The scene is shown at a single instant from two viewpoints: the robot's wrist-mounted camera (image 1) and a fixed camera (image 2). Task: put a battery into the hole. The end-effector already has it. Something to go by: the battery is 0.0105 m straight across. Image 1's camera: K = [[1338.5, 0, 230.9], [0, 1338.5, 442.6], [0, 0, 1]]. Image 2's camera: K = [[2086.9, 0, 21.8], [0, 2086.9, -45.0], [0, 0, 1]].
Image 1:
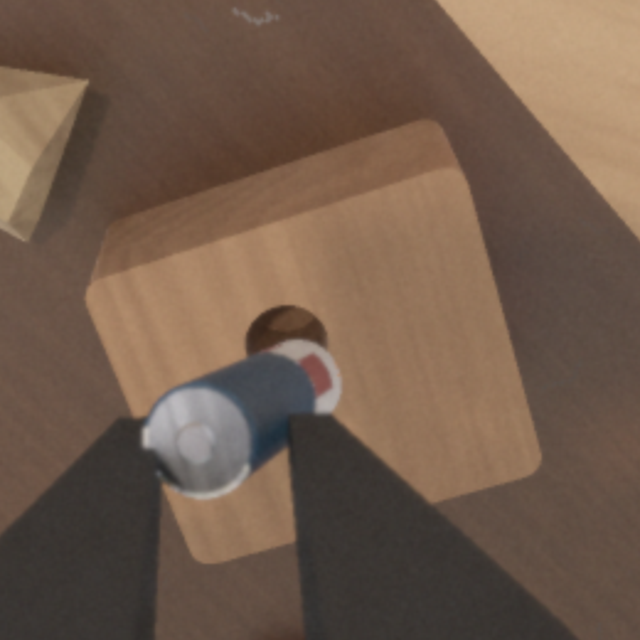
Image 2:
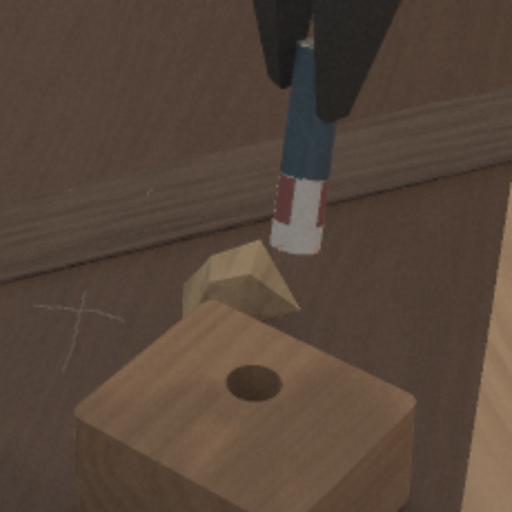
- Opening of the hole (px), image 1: (286, 344)
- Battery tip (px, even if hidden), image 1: (298, 383)
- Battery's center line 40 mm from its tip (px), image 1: (210, 434)
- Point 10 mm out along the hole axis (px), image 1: (287, 372)
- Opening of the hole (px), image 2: (253, 383)
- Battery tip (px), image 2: (294, 248)
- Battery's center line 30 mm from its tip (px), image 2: (313, 109)
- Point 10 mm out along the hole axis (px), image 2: (254, 346)
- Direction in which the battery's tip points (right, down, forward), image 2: [-0.11, 0.98, 0.14]
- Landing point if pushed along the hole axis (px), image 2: (290, 370)
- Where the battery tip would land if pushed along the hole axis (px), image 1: (293, 285)

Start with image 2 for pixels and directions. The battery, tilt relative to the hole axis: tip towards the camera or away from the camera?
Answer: Towards

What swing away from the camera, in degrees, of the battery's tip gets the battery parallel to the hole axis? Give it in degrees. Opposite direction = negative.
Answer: +21

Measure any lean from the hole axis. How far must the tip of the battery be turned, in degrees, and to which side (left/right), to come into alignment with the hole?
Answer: 6 degrees, right

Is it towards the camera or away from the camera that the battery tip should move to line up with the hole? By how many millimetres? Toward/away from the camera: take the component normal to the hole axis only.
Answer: Towards, 5 mm

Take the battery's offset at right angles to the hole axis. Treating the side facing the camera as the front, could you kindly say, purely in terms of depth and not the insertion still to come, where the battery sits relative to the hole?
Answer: Behind it
